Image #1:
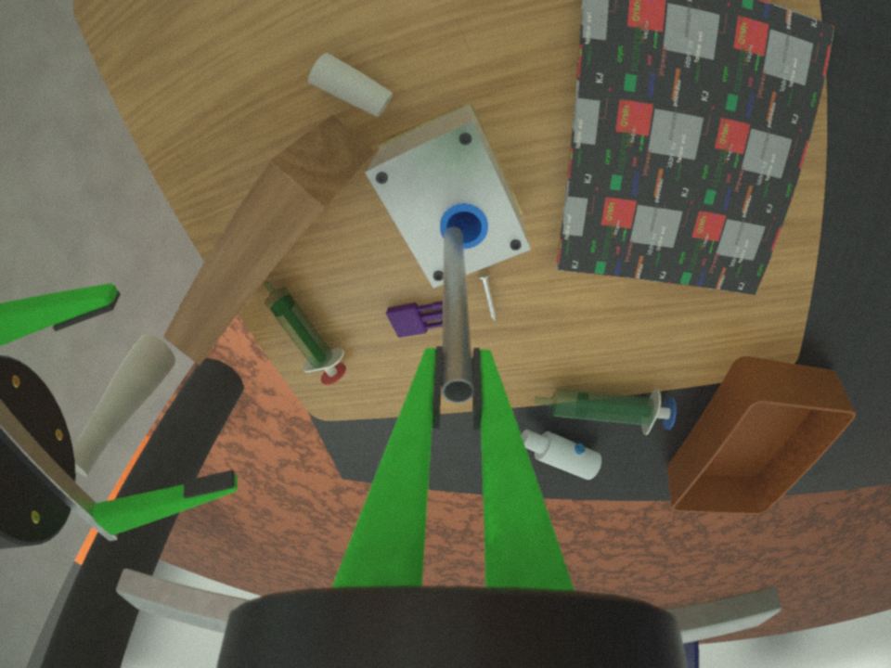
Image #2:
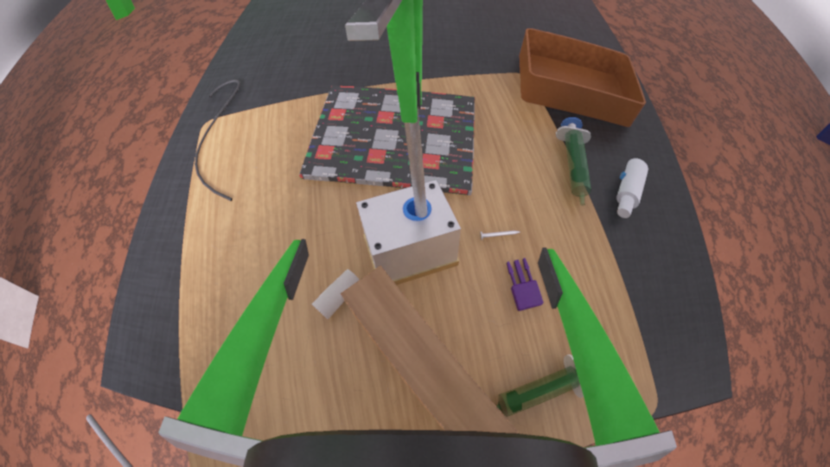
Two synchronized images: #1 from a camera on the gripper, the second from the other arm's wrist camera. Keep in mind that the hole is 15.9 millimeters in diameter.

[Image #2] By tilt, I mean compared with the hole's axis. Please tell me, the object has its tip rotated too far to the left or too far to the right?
Too far to the right.
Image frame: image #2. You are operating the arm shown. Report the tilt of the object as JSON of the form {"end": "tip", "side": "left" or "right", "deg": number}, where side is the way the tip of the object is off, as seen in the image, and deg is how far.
{"end": "tip", "side": "right", "deg": 2}
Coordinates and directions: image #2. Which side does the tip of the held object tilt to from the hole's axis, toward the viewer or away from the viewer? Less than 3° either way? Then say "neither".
neither
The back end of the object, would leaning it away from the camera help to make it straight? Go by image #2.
No
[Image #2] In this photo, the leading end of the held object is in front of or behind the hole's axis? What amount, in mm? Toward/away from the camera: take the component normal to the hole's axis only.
5.4 mm in front
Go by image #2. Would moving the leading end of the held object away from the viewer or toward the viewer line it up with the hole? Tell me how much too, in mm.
5.4 mm away
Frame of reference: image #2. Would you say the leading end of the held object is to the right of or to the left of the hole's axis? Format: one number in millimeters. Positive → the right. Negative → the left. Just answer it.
3.2
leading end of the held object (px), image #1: (453, 235)
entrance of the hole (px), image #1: (464, 227)
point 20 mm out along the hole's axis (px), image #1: (464, 247)
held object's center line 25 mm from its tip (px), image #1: (453, 259)
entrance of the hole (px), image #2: (417, 207)
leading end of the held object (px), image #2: (421, 212)
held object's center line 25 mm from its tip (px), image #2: (419, 189)
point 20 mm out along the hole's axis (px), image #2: (416, 190)
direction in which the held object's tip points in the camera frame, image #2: [0.08, 0.59, 0.80]
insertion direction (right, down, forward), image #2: [0.04, 0.57, 0.82]
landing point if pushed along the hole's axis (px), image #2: (421, 213)
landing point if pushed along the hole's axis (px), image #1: (453, 235)
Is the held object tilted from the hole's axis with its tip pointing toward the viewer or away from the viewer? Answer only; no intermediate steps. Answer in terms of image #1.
away
